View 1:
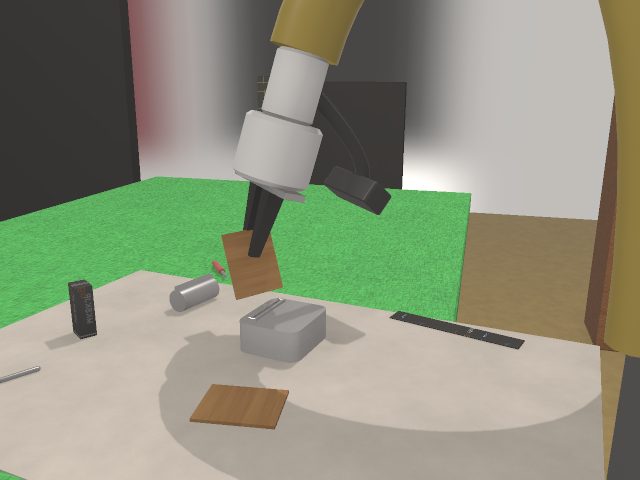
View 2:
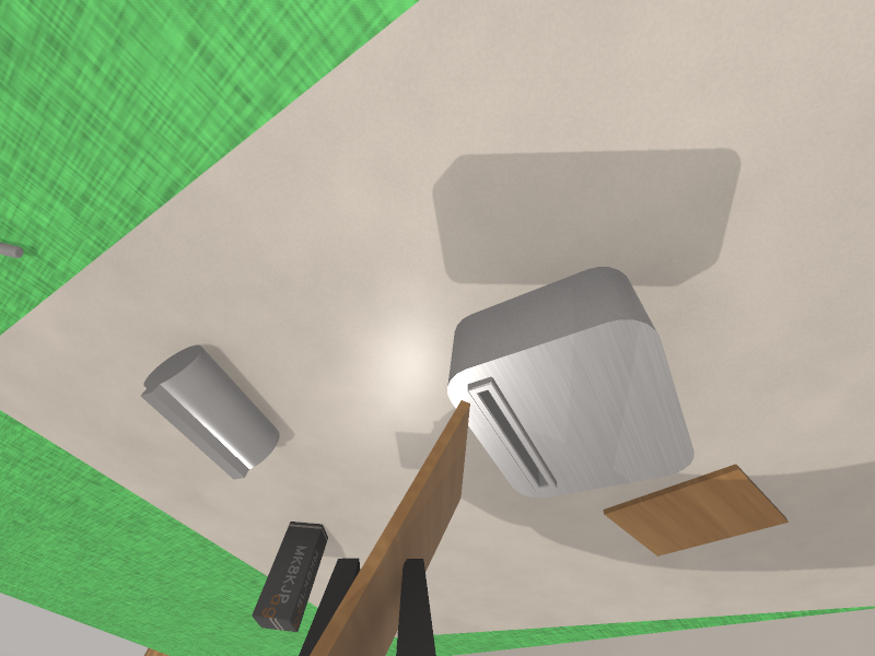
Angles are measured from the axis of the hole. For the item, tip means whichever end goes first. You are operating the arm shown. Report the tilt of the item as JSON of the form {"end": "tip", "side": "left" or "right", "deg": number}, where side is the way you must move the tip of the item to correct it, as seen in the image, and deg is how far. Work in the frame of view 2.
{"end": "tip", "side": "left", "deg": 20}
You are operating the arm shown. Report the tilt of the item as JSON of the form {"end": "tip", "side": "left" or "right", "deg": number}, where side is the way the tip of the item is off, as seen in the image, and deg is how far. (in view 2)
{"end": "tip", "side": "right", "deg": 20}
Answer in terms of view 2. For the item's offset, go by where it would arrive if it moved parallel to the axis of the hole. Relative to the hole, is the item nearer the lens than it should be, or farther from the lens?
Nearer
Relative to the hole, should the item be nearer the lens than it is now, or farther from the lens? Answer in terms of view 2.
Farther
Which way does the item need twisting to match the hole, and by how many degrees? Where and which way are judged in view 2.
Counterclockwise, 31°
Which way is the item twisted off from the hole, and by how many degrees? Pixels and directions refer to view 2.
Clockwise, 31°
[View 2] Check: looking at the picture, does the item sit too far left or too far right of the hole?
Too far left
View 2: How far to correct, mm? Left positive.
-16.7 mm
